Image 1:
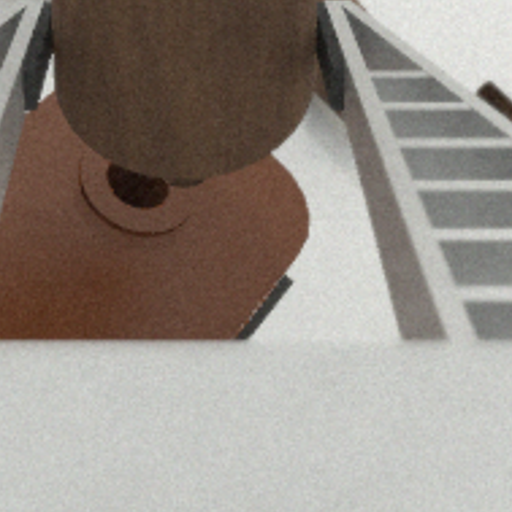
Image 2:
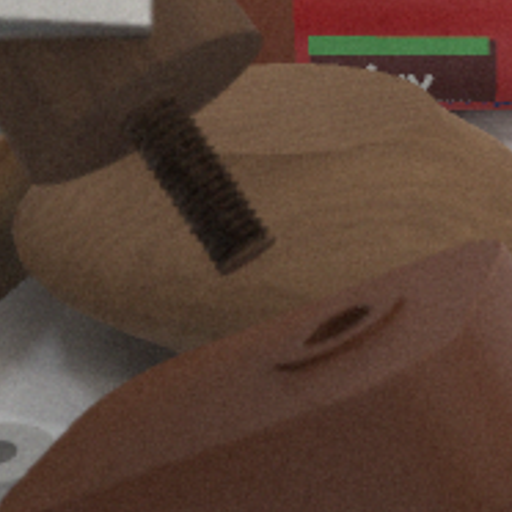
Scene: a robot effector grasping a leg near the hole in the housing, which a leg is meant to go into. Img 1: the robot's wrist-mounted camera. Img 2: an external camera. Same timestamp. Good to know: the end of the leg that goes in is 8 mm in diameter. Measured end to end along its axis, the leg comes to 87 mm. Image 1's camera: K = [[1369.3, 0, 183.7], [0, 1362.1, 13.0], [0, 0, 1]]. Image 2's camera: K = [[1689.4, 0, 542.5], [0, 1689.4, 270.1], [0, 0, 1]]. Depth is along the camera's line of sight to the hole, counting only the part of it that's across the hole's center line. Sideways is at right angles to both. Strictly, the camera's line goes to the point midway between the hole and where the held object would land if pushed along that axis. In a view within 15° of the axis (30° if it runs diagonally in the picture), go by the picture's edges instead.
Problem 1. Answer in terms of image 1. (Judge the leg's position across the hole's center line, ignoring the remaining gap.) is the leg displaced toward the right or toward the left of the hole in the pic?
toward the right
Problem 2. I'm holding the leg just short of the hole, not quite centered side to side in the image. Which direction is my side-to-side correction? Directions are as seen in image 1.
Leftward.
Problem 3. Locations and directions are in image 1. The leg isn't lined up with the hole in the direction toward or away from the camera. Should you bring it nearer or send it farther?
Farther
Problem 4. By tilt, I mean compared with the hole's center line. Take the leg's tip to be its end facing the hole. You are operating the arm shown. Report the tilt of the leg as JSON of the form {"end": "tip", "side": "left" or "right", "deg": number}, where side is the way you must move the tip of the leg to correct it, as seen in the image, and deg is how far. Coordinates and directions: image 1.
{"end": "tip", "side": "left", "deg": 16}
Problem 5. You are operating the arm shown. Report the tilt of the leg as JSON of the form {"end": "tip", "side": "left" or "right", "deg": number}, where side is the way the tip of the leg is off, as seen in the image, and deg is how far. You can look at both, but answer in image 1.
{"end": "tip", "side": "right", "deg": 16}
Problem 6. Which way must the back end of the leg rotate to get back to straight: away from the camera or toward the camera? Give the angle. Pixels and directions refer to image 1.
Away from the camera, 10°
